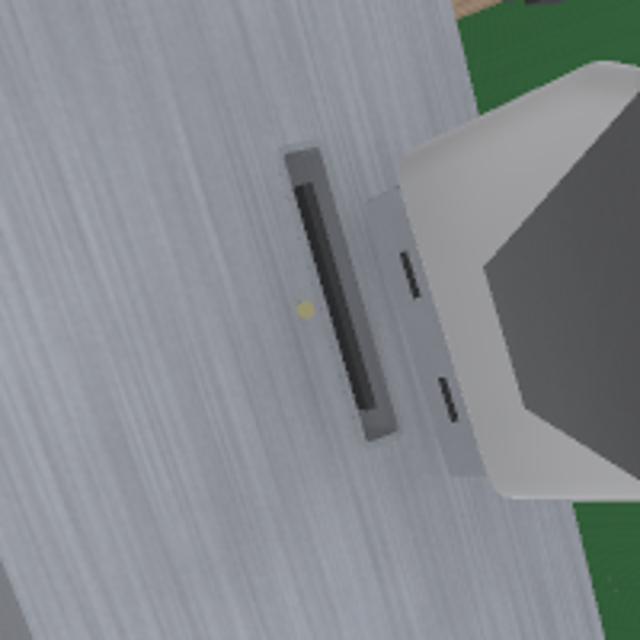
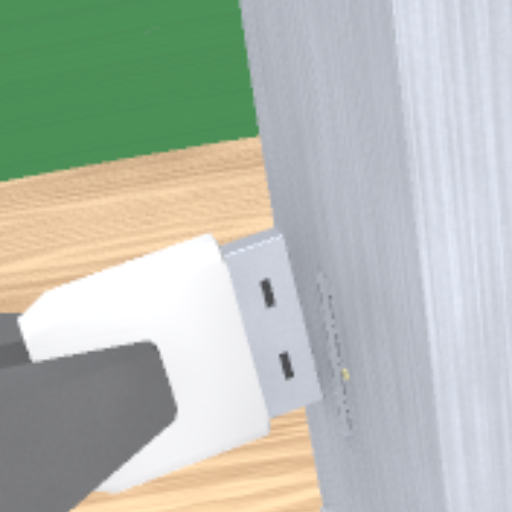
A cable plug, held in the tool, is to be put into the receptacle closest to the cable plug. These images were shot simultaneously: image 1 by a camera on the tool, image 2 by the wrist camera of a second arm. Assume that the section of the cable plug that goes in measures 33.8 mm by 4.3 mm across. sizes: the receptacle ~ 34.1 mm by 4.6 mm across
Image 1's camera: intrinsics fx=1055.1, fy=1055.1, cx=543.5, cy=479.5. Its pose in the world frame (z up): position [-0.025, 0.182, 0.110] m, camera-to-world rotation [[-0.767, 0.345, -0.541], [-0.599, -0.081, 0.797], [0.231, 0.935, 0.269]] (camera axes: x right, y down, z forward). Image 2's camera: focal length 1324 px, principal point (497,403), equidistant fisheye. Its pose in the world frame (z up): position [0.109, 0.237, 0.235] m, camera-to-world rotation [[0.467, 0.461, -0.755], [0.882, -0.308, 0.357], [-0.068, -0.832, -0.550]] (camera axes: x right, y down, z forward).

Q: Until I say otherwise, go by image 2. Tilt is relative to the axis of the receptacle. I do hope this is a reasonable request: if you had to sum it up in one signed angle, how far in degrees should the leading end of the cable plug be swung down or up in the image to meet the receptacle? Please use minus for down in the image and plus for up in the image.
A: -2°

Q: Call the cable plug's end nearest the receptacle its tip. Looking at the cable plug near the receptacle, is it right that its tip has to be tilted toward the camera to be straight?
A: No

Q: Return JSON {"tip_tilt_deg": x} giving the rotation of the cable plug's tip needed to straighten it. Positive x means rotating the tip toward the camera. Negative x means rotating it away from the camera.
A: {"tip_tilt_deg": -4}

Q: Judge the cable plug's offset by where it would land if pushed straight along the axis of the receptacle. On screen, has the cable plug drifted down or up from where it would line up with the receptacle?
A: Up

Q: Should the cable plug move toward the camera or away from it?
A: toward

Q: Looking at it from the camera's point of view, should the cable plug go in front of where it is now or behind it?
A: front
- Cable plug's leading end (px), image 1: (421,337)
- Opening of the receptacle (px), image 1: (343,298)
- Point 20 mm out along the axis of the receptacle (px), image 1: (431,288)
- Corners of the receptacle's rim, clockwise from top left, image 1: (282,153), (319,146), (399,430), (367,443)
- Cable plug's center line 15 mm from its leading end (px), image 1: (492,323)
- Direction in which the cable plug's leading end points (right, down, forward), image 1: [-0.61, 0.00, 0.79]
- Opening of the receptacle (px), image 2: (335,361)
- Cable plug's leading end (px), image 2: (301,314)
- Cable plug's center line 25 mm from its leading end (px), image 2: (167,363)
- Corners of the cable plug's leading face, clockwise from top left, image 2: (277,225), (284,234), (324,399), (317,388)
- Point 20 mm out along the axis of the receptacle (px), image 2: (227,396)
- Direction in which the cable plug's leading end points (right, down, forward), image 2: [0.89, -0.35, 0.28]
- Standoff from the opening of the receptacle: 3 mm
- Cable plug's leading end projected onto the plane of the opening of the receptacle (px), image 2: (315,310)
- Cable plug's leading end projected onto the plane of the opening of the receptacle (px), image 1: (410,338)
